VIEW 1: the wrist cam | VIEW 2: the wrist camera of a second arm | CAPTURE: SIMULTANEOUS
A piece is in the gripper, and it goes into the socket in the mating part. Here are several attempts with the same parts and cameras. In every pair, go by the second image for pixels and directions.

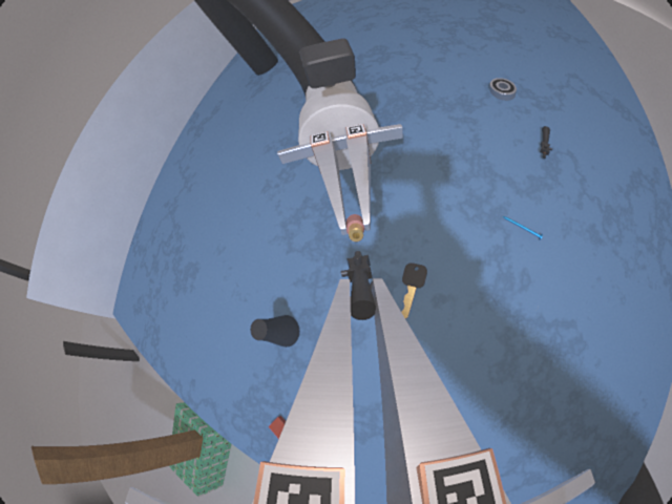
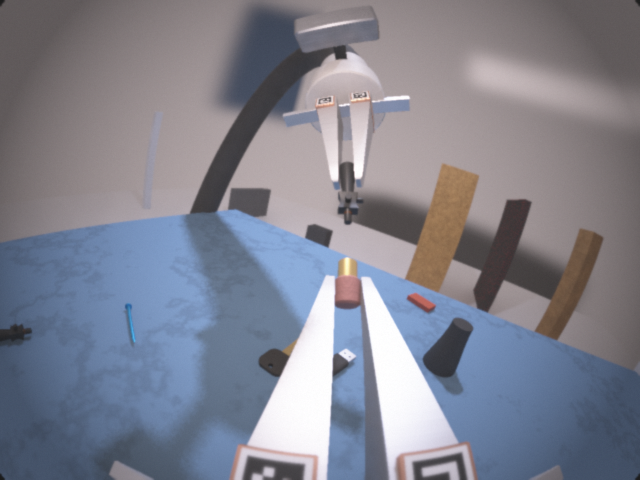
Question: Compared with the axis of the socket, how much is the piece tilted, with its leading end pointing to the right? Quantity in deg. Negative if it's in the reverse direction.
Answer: 0
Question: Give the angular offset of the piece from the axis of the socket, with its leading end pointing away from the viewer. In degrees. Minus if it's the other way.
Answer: 0
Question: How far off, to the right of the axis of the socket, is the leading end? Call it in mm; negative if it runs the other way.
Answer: 0
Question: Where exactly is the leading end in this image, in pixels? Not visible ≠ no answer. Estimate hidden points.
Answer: [347, 222]
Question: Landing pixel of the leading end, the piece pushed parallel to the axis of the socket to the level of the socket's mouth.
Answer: [347, 262]

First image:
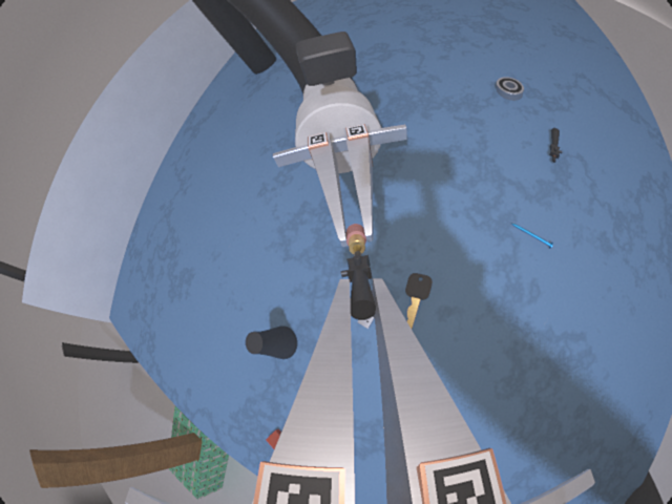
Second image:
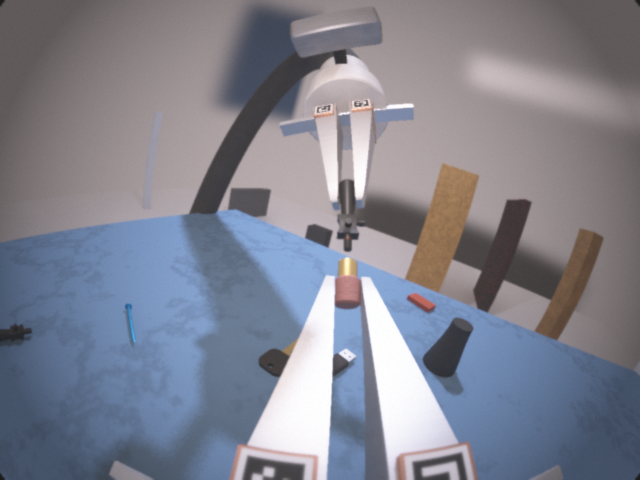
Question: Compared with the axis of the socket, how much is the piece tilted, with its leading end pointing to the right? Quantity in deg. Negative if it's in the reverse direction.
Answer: 0
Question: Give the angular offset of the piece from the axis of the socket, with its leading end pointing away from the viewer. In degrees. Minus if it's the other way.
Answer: 0
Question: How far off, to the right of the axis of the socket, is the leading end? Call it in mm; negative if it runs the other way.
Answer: 0
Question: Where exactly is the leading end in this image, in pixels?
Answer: [347, 250]
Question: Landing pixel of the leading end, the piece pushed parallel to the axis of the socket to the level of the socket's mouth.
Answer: [347, 262]
